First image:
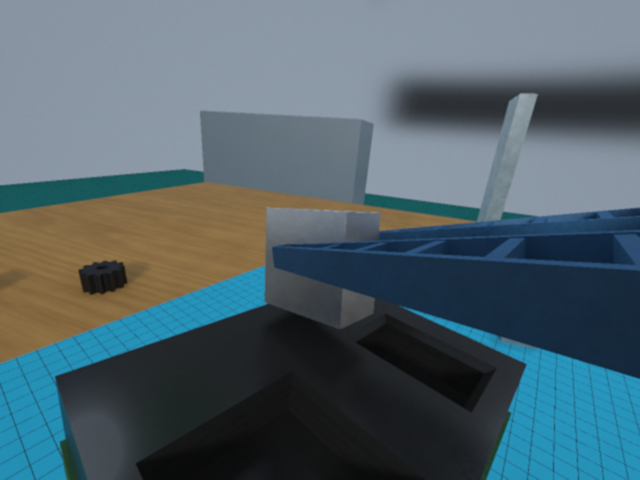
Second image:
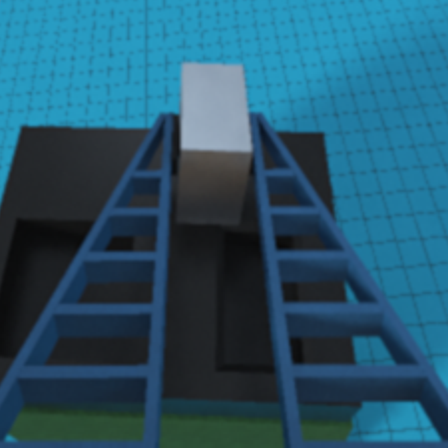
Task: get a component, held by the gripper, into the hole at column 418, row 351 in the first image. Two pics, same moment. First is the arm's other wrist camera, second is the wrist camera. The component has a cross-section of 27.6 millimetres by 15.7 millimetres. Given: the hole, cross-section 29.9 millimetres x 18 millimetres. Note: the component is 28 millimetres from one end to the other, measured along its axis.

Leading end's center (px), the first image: [317, 307]
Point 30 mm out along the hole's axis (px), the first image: [446, 246]
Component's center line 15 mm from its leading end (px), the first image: [319, 256]
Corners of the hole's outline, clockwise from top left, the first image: [354, 337], [387, 317], [486, 367], [464, 402]
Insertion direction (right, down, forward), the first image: [-0.12, 0.95, 0.30]
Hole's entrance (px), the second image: [261, 291]
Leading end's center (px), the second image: [206, 177]
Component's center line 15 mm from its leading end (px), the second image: [210, 139]
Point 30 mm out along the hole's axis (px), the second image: [271, 240]
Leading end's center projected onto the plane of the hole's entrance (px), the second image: [206, 187]
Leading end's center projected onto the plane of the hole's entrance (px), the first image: [314, 325]

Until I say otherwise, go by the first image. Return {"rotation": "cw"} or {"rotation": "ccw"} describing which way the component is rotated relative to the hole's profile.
{"rotation": "ccw"}

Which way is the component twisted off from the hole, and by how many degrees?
Counterclockwise, 2.0°

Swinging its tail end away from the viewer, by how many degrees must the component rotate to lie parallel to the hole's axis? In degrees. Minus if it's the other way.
-8.3

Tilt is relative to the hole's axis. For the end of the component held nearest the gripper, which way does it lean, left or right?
left

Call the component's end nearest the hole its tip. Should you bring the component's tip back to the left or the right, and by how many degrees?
The left, 6.7°

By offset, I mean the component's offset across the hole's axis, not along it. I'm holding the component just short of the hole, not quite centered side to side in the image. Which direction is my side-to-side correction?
Rightward.

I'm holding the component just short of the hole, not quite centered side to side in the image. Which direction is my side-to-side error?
Leftward.

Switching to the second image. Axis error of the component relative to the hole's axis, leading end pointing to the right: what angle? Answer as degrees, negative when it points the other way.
-3.1

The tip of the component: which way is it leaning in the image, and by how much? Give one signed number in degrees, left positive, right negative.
3.1°

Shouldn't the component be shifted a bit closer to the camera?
Yes

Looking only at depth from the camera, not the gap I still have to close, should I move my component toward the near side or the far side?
Toward the near side.

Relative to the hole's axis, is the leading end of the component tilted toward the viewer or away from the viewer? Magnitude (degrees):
Toward, 10.2 degrees

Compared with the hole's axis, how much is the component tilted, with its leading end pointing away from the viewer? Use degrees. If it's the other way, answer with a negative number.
-10.2

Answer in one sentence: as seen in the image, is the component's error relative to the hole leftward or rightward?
Its error is leftward.

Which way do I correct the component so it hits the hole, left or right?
right
